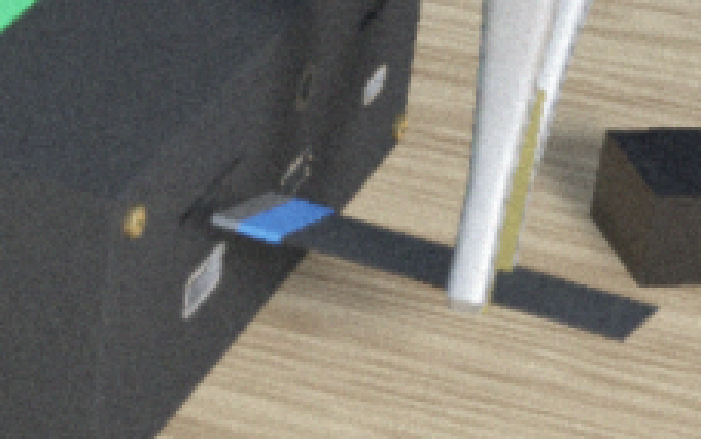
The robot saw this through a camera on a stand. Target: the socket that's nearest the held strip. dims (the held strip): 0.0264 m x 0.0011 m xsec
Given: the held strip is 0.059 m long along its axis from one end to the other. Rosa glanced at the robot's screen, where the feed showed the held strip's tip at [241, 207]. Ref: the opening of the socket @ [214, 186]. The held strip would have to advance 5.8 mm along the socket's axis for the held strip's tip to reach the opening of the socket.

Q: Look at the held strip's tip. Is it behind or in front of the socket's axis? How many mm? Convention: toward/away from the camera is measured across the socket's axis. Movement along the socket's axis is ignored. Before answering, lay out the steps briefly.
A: Leading end at [241, 207], socket at [214, 186]
Gap along the axis ≈ 5.8 mm
Pushed straight in, it lands at [205, 196]
Its miss has a component of 6.3 px toward the viewer
Scale that way ≈ 1.96 px/mm
Offset = 6.3 / 1.96 = 3.2 mm
So: 3.2 mm in front
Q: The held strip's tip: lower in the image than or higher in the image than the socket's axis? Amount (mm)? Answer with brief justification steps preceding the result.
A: Leading end at [241, 207], socket at [214, 186]
Gap along the axis ≈ 5.8 mm
Pushed straight in, it lands at [205, 196]
Its miss has a component of 12.1 px toward the bottom of the picture
Scale that way ≈ 6.8 px/mm
Offset = 12.1 / 6.8 = 1.8 mm
So: 1.8 mm lower
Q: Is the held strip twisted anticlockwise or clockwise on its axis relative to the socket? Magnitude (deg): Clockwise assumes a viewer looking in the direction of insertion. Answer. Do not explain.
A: 18 degrees clockwise
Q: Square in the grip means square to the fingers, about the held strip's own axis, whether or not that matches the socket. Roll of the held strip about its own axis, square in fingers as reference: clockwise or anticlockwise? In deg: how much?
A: 8 degrees anticlockwise
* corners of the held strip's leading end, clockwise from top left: [213, 215], [270, 192], [268, 199], [211, 222]
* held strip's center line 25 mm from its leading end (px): [405, 255]
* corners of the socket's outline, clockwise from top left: [248, 144], [247, 155], [178, 231], [179, 219]
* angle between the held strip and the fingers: 94 degrees
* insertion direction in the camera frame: [-0.88, -0.25, 0.41]
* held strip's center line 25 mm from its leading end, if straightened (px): [405, 253]
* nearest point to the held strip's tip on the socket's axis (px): [251, 196]
